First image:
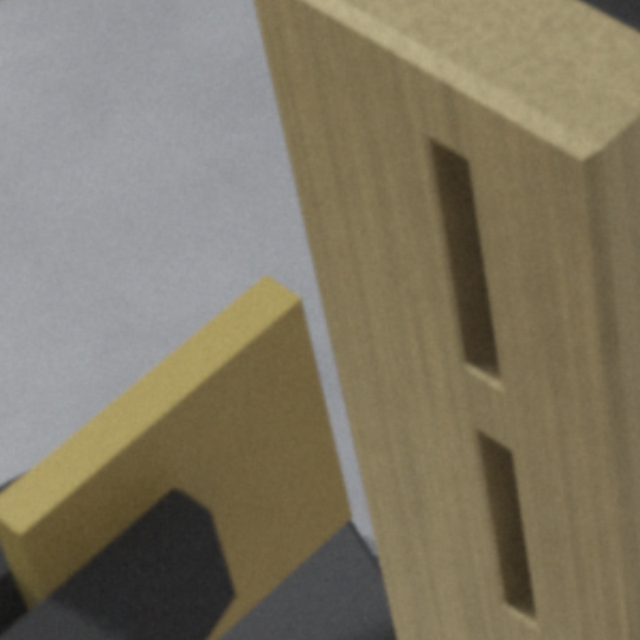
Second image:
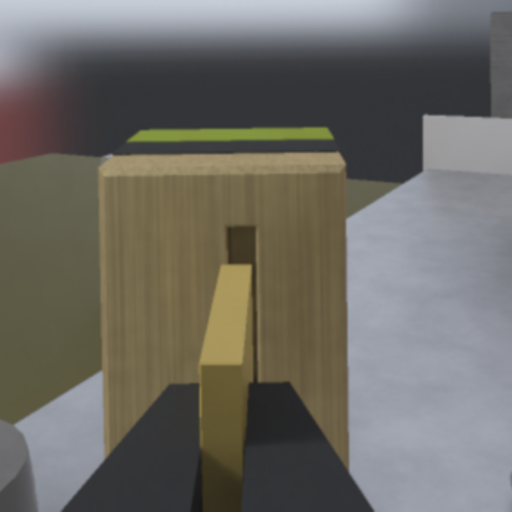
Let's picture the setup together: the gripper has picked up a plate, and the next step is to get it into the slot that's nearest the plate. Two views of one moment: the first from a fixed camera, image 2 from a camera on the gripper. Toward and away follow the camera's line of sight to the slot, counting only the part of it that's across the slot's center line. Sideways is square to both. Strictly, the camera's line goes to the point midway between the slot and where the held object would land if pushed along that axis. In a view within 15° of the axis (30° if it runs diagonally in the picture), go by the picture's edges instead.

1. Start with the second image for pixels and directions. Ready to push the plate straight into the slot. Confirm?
Yes. It's lined up and straight, so guide it straight in.

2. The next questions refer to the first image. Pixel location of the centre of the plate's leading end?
(312, 400)

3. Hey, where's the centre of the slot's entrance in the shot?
(464, 268)

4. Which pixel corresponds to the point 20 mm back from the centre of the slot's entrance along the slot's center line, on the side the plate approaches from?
(358, 362)

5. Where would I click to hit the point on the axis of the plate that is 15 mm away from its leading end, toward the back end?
(226, 475)

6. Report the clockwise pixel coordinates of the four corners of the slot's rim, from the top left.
(425, 137), (465, 161), (499, 388), (463, 364)

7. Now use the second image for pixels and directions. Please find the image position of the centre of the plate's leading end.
(237, 372)

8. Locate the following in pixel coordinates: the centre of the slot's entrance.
(242, 319)

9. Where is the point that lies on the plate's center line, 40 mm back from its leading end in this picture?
(225, 498)

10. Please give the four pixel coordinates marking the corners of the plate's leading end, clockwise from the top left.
(221, 264), (251, 264), (254, 479), (224, 480)

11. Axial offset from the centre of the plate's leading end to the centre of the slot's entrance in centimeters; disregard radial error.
2.8 cm

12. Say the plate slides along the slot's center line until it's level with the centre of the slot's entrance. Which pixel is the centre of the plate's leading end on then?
(242, 318)

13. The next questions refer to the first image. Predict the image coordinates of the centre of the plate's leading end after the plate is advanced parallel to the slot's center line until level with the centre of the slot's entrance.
(464, 266)
